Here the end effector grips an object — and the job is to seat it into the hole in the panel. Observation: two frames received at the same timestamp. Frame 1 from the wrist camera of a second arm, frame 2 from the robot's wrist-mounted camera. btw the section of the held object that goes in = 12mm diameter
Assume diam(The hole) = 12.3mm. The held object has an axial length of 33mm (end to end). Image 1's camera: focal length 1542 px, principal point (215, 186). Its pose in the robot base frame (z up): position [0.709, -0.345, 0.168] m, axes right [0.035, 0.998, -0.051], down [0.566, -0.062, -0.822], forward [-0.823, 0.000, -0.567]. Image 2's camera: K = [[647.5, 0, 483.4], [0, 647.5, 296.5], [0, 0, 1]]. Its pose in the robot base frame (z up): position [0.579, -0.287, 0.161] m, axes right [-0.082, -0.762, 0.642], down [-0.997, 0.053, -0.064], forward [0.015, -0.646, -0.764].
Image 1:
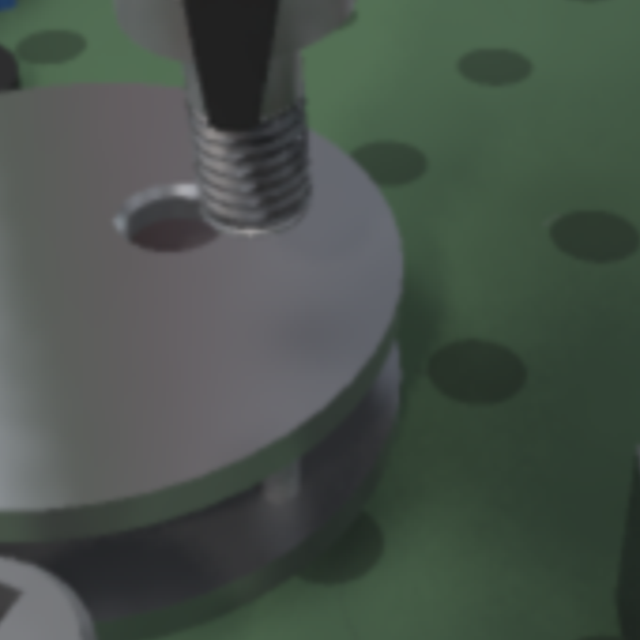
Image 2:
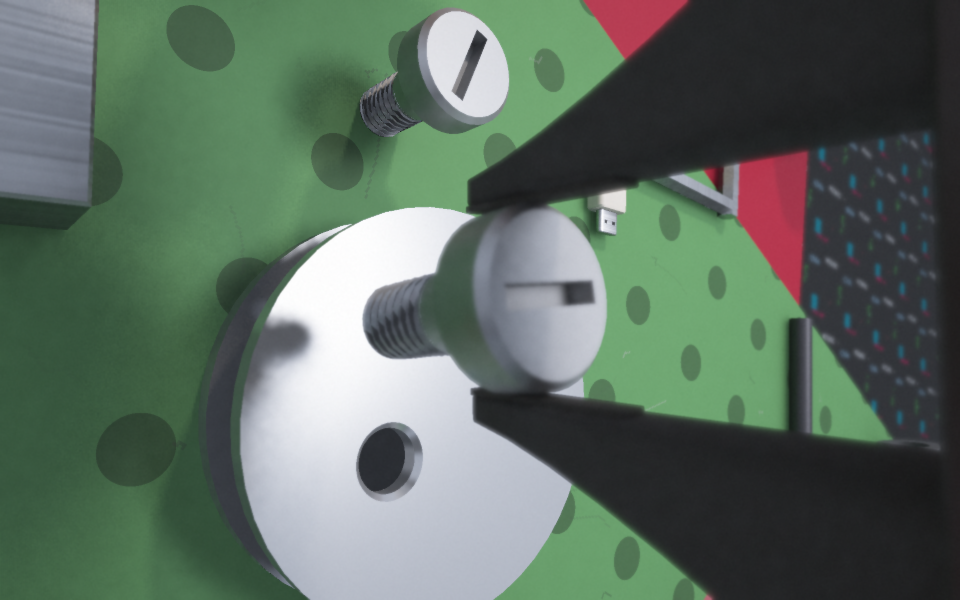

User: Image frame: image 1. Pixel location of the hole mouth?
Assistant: (173, 217)
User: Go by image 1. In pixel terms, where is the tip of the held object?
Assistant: (256, 203)
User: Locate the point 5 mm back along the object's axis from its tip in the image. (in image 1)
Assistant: (252, 165)
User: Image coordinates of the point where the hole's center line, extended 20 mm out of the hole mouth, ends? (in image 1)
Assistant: (162, 79)
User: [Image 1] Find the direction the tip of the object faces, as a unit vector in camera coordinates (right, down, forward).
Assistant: [0.09, 0.78, 0.62]
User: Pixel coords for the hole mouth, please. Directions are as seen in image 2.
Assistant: (390, 461)
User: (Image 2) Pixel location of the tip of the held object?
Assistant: (392, 322)
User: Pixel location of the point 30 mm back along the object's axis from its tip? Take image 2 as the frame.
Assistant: (533, 297)
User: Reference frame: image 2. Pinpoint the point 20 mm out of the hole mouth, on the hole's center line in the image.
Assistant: (455, 477)
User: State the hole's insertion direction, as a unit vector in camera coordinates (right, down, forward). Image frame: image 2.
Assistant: [-0.64, 0.06, 0.76]
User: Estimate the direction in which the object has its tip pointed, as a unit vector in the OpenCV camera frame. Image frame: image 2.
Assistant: [-0.67, 0.13, 0.73]
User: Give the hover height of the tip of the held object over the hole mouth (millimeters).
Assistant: 20 mm
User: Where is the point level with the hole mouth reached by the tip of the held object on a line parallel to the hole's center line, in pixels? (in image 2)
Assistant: (333, 326)
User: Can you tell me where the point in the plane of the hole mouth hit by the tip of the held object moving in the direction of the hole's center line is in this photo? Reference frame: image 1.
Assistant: (262, 349)
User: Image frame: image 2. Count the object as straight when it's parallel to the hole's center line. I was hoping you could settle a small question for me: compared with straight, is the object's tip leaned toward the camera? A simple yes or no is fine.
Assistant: Yes
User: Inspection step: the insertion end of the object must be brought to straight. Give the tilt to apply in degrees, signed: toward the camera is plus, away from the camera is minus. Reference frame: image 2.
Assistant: -2°
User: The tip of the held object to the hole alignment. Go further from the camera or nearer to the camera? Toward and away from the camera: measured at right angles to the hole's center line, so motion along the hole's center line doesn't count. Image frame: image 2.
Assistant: Further
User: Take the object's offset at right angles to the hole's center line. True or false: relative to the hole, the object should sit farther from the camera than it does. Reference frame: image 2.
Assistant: True
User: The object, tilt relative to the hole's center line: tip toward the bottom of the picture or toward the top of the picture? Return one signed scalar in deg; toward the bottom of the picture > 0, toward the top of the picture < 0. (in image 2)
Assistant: 4
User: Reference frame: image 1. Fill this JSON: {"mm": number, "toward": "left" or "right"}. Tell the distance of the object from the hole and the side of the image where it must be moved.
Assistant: {"mm": 9, "toward": "left"}
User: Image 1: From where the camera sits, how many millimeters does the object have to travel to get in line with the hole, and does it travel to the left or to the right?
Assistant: 9 mm, to the left
